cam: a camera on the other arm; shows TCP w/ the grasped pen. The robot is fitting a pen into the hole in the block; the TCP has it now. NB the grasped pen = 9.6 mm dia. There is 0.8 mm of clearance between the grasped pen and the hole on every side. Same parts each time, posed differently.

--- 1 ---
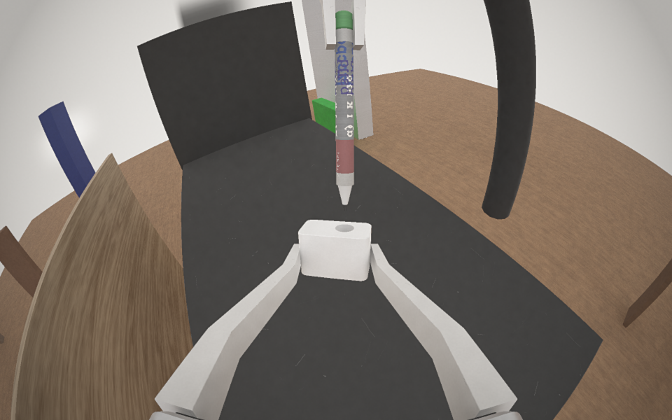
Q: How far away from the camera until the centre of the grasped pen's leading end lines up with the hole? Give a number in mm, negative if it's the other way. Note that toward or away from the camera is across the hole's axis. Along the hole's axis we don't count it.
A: 0.2
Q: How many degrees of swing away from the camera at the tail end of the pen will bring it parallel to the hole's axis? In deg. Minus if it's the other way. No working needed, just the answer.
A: -0.1
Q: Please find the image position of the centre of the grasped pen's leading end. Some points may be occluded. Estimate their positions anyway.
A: [345, 210]
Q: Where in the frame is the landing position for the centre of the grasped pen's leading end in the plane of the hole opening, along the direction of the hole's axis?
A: [345, 228]
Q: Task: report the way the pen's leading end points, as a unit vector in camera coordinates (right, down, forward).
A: [0.01, 0.94, 0.34]
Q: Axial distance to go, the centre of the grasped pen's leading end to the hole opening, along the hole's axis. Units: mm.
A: 11.0 mm

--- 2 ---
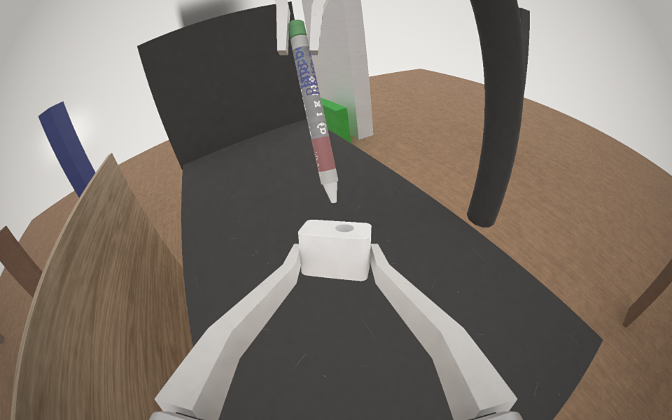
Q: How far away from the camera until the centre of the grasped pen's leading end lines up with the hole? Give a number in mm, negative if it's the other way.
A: 2.1
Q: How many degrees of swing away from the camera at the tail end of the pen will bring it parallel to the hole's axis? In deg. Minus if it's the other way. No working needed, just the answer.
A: -6.1
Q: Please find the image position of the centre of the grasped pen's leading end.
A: [335, 208]
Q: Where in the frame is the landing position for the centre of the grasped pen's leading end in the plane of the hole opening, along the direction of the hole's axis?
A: [335, 229]
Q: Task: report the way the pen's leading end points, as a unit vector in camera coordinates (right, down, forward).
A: [0.20, 0.95, 0.23]
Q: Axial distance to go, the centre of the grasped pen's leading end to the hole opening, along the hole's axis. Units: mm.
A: 12.6 mm

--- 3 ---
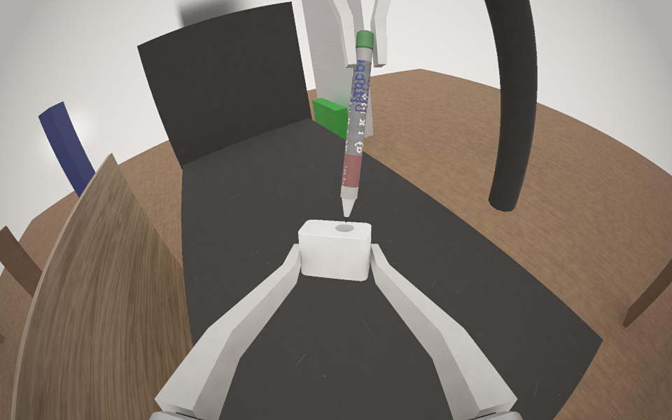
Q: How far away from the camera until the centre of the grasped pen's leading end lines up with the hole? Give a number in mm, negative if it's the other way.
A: -2.9
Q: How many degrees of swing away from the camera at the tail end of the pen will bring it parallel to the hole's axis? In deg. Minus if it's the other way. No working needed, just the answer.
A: -2.1
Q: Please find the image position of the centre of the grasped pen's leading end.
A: [345, 222]
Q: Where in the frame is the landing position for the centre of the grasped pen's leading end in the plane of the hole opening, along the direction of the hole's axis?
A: [345, 226]
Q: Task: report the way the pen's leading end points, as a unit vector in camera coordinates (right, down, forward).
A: [-0.09, 0.95, 0.31]
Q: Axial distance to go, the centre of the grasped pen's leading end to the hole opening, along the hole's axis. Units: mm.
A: 2.4 mm

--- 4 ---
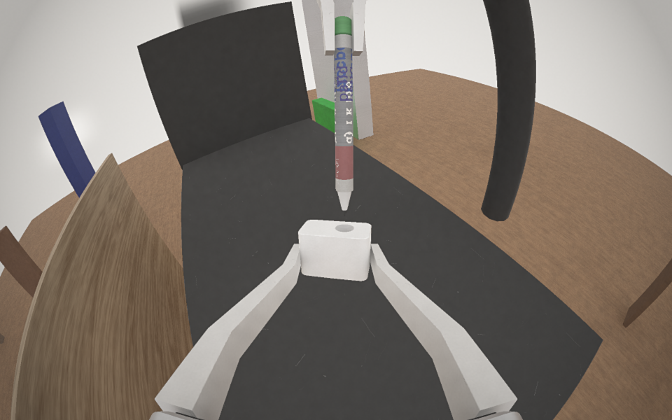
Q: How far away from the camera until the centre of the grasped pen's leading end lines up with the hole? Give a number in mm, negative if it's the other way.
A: 0.0
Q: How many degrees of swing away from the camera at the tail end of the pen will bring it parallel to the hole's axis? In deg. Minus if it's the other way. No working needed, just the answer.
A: 0.0
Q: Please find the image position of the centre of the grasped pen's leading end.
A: [344, 215]
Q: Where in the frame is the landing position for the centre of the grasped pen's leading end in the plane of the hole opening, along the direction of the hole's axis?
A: [344, 228]
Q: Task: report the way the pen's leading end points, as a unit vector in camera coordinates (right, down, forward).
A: [0.01, 0.94, 0.34]
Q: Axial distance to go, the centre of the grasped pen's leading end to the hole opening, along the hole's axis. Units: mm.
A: 7.6 mm
